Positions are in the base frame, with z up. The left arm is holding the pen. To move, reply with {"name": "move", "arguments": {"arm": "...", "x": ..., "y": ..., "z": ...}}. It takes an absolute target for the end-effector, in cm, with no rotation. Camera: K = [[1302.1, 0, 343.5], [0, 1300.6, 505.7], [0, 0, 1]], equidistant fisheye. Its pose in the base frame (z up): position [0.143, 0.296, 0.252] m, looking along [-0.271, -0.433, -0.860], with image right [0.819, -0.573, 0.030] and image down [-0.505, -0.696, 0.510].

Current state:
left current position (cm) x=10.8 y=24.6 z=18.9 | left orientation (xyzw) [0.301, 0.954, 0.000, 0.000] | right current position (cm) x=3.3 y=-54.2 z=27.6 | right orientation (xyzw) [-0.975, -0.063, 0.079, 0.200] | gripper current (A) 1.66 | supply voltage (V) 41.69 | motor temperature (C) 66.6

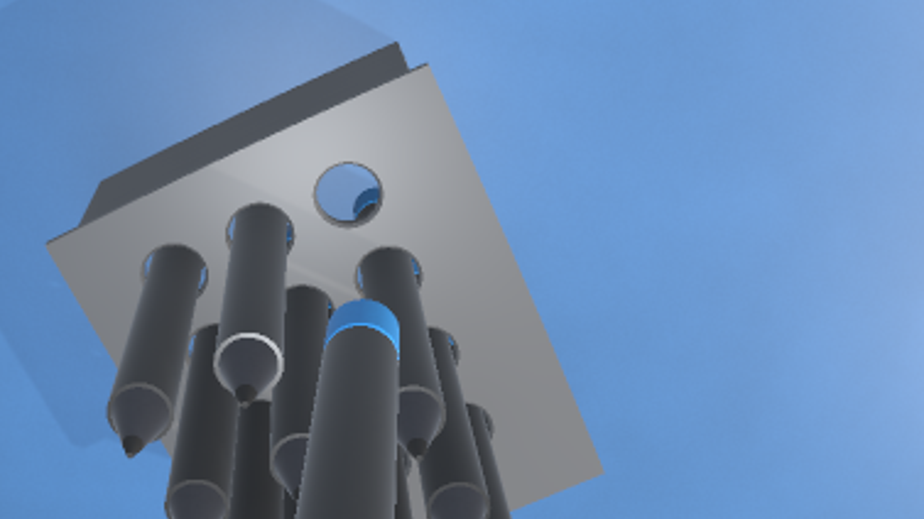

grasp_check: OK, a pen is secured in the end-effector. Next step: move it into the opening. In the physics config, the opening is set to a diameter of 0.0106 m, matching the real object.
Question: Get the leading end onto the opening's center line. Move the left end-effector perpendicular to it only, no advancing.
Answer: {"name": "move", "arguments": {"arm": "left", "x": 10.8, "y": 24.7, "z": 18.9}}
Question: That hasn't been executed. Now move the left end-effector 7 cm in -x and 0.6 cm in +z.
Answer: {"name": "move", "arguments": {"arm": "left", "x": 3.8, "y": 24.6, "z": 19.5}}
